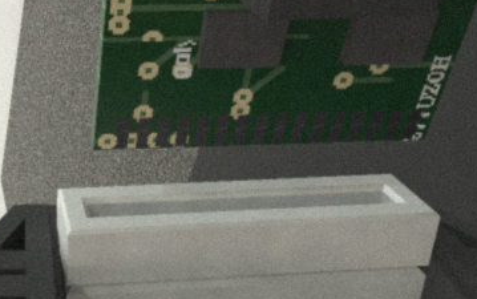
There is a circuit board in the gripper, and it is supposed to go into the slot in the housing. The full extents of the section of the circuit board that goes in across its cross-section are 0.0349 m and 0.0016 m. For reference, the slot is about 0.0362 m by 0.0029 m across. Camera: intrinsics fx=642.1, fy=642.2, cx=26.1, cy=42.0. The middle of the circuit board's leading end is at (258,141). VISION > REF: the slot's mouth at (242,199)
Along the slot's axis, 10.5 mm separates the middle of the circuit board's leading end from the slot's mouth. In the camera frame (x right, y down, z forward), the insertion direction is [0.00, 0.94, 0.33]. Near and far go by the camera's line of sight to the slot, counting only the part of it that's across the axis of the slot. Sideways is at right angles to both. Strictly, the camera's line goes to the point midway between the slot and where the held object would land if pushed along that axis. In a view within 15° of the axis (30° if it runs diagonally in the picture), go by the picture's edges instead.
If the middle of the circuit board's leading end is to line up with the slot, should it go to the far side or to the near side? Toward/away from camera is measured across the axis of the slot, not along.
Far side
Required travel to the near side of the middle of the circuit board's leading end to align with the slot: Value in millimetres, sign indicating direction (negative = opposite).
-5.5
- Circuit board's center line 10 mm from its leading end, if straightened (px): (270,50)
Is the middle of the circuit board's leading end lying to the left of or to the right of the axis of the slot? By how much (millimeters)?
Right, 0.9 mm
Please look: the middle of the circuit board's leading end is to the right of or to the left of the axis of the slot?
Right
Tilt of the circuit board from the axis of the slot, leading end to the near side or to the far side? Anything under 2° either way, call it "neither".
Far side
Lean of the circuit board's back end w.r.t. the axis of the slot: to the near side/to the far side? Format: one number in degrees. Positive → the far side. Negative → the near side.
-8
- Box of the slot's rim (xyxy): [86, 186, 398, 214]
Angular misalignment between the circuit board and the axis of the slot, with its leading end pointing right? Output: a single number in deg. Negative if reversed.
-5
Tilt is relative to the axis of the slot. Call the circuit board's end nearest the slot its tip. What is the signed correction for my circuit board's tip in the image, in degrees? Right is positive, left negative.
5°
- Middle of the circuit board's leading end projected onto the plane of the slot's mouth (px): (247,227)
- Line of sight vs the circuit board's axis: 56°
